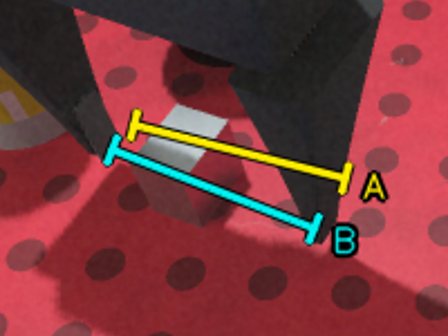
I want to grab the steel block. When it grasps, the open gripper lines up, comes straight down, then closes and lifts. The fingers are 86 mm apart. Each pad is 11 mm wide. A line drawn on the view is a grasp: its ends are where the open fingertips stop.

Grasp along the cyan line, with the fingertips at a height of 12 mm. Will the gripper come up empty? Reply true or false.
false
